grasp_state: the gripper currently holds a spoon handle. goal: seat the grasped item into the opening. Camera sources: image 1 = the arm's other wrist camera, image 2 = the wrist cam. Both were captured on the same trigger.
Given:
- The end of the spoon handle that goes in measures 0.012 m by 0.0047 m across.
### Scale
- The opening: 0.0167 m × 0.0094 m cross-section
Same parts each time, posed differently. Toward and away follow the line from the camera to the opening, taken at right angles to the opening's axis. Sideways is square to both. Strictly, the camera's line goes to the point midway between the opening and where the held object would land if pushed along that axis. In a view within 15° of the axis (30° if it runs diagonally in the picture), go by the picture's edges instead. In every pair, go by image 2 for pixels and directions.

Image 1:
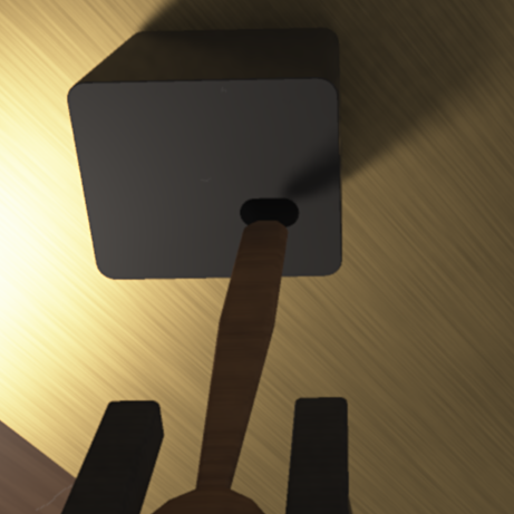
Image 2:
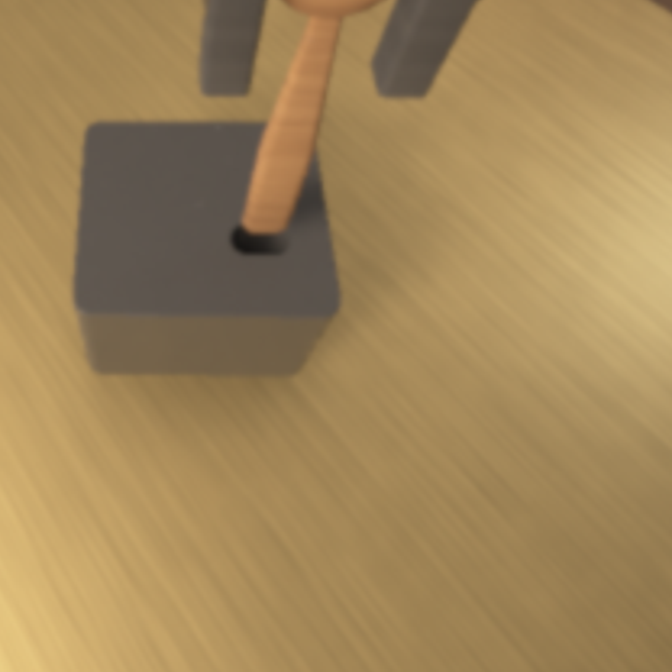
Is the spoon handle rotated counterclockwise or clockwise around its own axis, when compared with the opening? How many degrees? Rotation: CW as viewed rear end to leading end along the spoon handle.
0 degrees
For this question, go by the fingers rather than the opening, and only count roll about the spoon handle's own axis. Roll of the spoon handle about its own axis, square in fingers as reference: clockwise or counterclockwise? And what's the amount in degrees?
0 degrees
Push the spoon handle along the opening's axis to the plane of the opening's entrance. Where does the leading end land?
[260, 239]

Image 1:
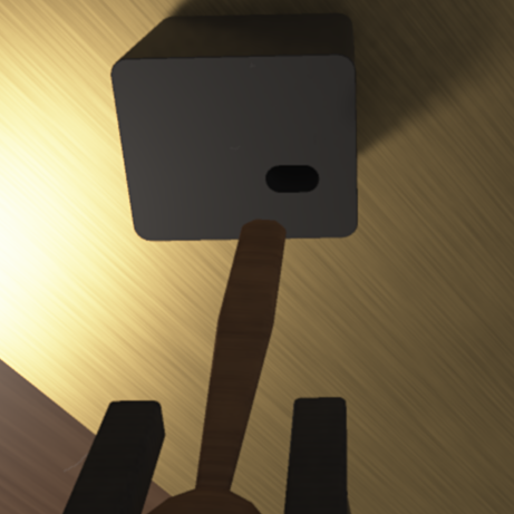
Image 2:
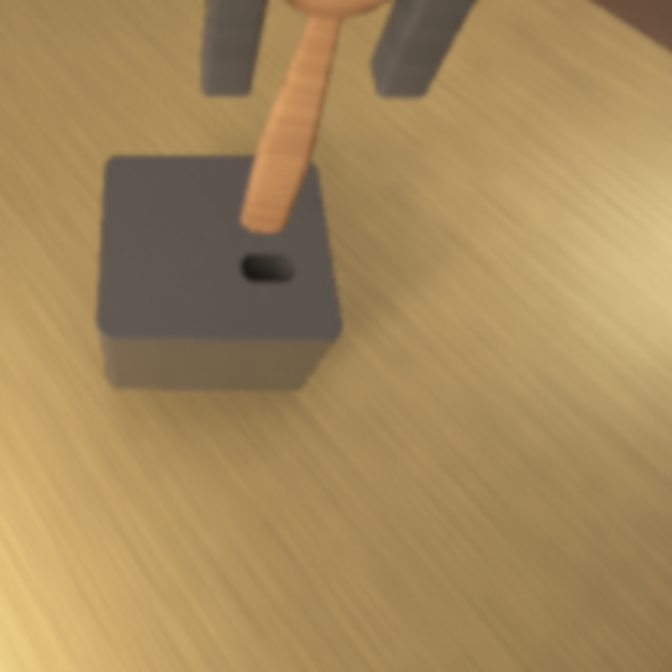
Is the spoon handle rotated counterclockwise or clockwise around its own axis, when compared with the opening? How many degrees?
5 degrees clockwise
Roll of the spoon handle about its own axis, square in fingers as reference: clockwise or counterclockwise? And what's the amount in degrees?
5 degrees clockwise
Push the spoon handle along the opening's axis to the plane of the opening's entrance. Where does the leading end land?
[249, 267]

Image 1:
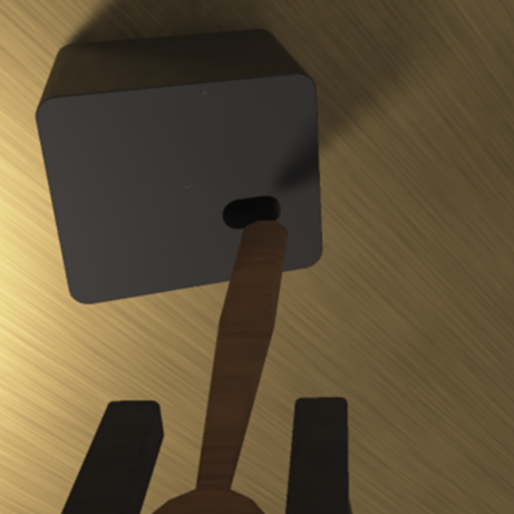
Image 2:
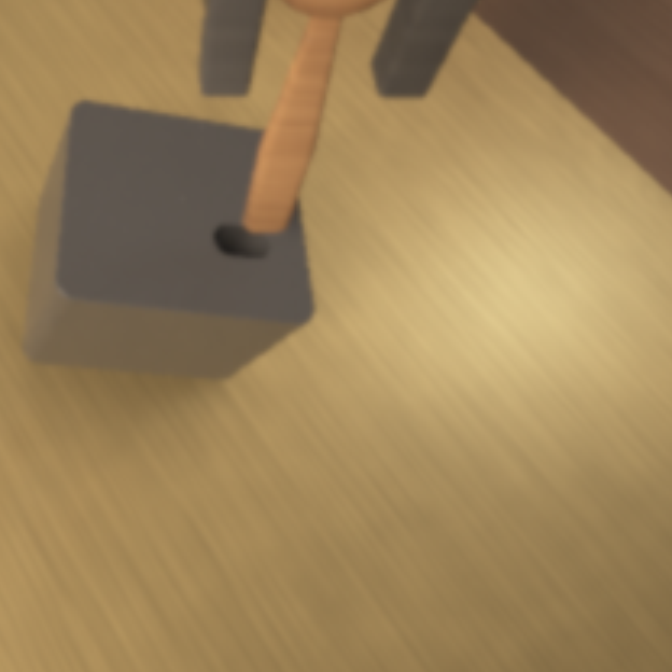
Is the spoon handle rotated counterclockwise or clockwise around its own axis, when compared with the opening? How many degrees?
0 degrees
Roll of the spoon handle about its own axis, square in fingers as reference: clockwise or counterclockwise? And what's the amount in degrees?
0 degrees
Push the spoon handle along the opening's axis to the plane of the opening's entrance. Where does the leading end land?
[250, 242]

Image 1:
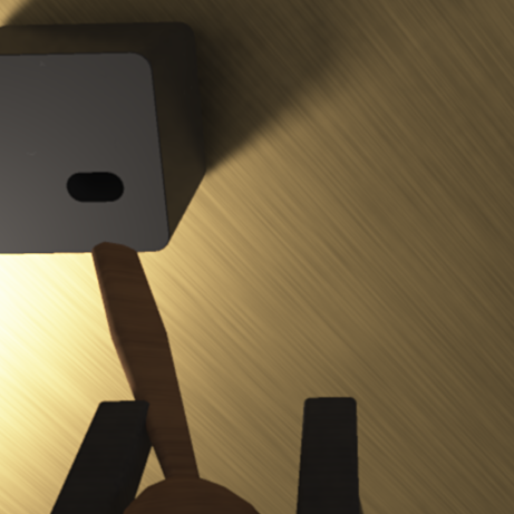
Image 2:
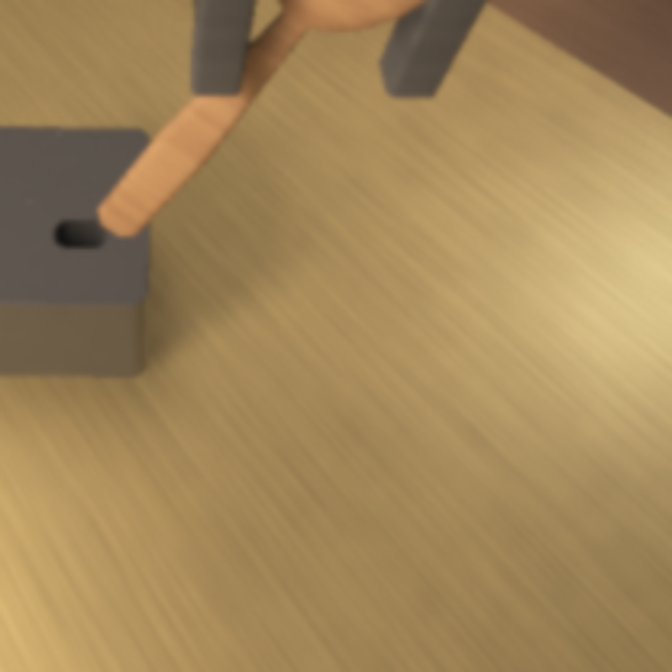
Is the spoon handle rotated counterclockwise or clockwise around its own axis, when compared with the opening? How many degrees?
23 degrees clockwise
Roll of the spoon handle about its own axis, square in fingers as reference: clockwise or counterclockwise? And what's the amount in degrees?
24 degrees clockwise
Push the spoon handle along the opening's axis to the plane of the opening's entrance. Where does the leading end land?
[116, 263]

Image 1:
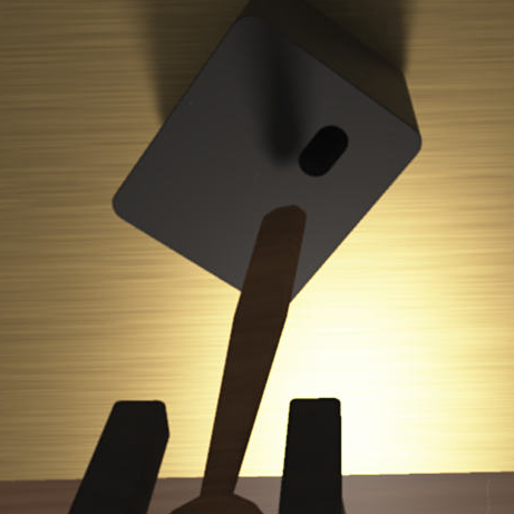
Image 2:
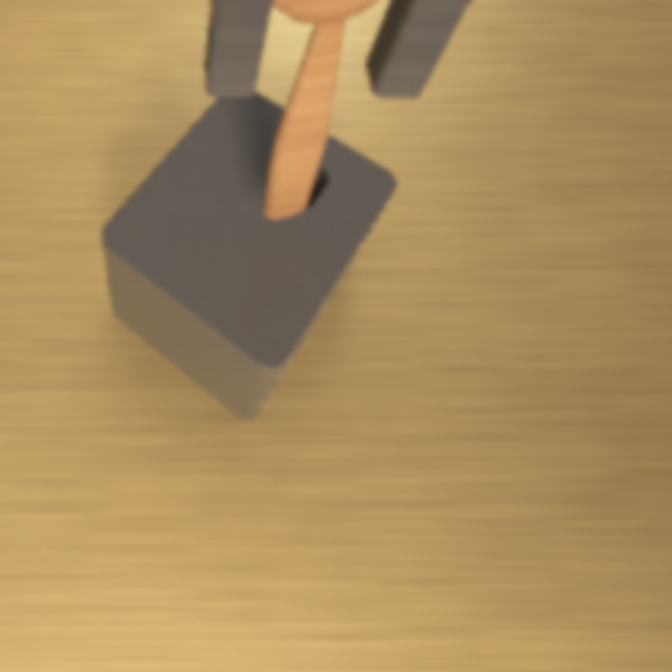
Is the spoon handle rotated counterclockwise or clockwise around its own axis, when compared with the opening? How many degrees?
40 degrees clockwise
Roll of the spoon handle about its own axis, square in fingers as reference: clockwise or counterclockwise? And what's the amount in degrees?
12 degrees counterclockwise
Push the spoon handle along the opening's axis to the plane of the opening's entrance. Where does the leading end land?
[277, 227]
